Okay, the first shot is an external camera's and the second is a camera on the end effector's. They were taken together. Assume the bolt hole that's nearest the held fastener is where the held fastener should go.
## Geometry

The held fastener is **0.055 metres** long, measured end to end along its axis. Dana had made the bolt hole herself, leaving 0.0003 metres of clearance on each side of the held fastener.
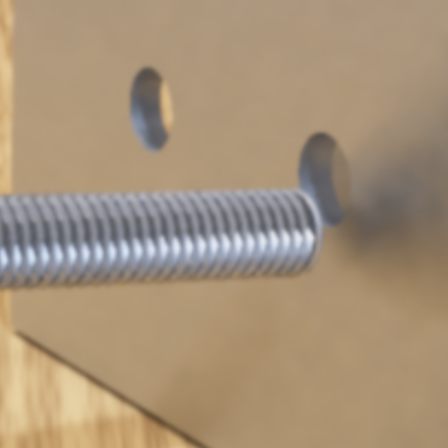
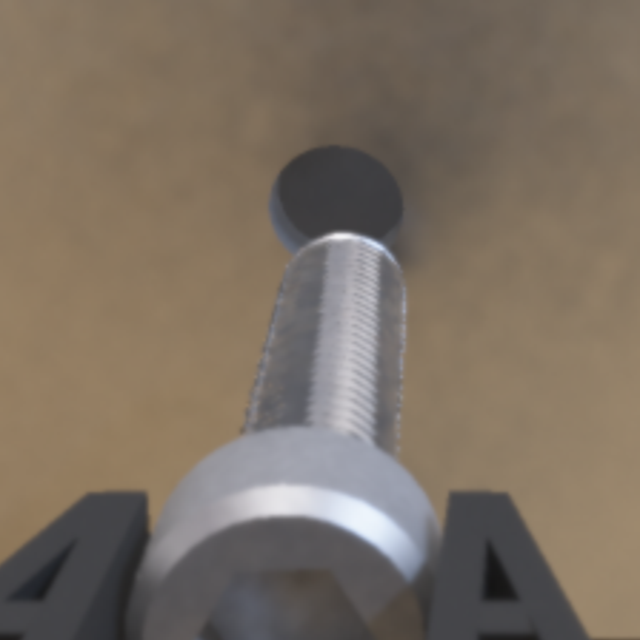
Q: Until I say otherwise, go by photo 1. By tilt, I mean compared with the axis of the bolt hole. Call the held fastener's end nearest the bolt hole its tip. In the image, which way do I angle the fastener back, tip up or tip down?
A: Tip up

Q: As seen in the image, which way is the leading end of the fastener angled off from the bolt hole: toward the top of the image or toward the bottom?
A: bottom

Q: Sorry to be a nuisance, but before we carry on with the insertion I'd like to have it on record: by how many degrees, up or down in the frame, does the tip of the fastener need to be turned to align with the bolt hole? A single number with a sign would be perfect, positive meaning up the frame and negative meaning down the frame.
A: +5°

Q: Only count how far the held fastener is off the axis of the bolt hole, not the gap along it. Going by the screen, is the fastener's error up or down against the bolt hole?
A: The error is down on the screen.

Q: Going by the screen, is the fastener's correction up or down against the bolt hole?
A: The correction is up on the screen.

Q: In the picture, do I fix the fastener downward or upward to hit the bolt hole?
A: Fix it upward in the picture.

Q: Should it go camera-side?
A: Yes.

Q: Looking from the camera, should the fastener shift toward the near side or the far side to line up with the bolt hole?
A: Near side

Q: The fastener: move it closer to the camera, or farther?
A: Closer

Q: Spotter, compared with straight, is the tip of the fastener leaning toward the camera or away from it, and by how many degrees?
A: Away from the camera, 6°

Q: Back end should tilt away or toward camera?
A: away

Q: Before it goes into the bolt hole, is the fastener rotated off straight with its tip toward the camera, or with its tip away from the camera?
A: It's rotated with its tip away from the camera.
